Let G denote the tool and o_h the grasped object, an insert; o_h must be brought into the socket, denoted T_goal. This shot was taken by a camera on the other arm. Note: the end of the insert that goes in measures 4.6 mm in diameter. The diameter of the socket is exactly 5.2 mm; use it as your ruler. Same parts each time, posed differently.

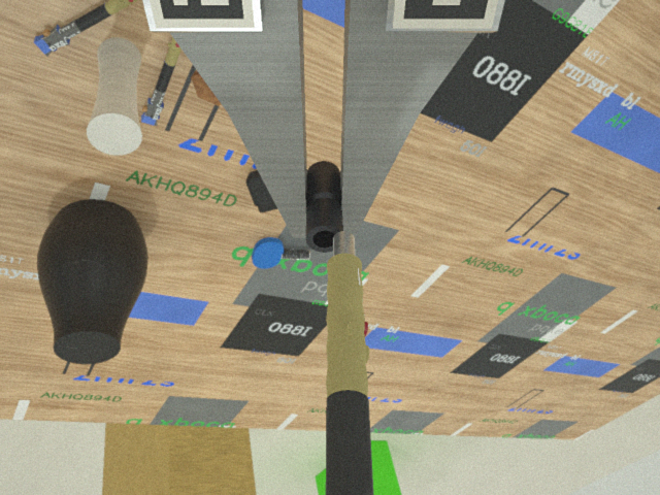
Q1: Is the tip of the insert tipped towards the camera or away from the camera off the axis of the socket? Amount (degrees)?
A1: Away, 1°
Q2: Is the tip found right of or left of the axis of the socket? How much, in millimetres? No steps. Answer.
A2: Right, 4.1 mm
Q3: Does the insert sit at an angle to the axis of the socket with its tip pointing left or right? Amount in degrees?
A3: Right, 1°
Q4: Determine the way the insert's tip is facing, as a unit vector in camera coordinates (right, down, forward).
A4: [0.01, -0.71, 0.70]

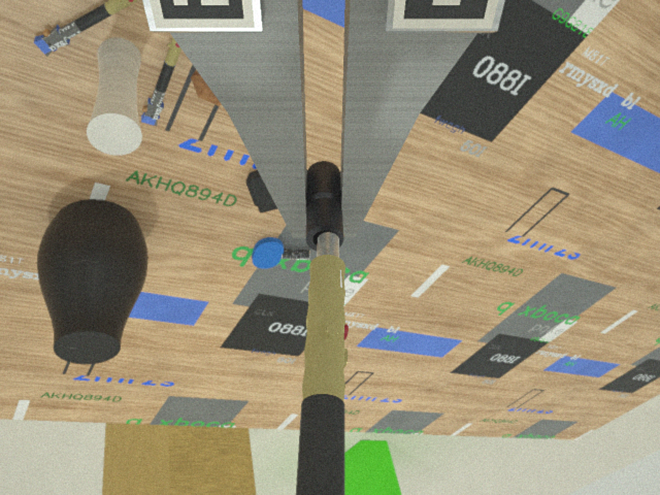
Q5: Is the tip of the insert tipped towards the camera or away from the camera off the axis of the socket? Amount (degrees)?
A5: Away, 1°
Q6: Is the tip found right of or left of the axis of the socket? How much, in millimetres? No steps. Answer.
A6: Right, 0.8 mm
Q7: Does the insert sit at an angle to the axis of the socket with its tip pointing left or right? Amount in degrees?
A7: Right, 2°
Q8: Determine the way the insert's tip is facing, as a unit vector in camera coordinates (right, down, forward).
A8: [0.03, -0.71, 0.71]

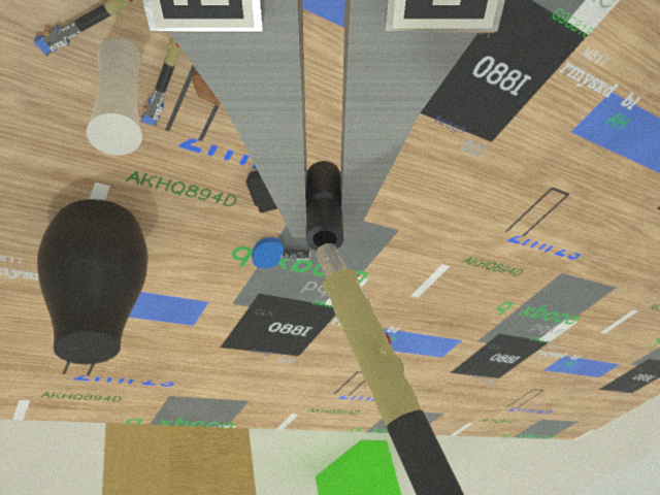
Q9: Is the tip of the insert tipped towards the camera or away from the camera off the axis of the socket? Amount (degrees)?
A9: Towards, 9°
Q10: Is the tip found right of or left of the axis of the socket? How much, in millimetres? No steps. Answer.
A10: Right, 0.1 mm
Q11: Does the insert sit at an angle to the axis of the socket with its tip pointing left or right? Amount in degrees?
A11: Left, 20°
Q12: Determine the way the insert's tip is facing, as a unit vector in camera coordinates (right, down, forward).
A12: [-0.36, -0.76, 0.54]

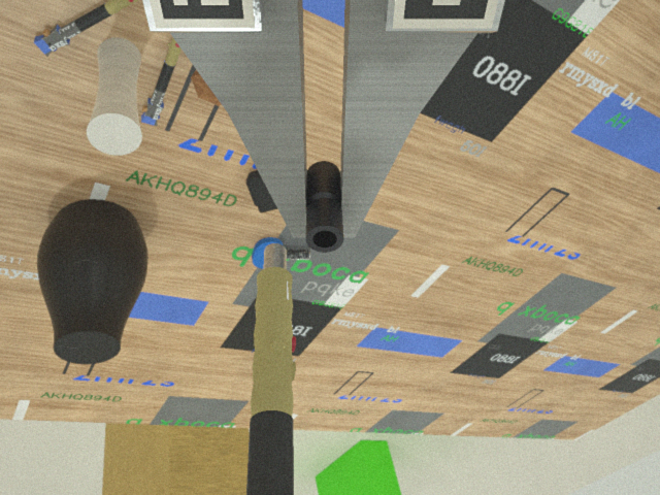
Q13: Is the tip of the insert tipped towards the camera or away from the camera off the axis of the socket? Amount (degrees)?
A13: 0°
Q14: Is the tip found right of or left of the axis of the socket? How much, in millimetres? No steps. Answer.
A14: Left, 10.5 mm
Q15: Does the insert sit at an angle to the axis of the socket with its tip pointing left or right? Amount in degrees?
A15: Left, 2°
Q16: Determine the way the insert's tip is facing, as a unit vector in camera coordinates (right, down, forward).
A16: [-0.05, -0.72, 0.69]
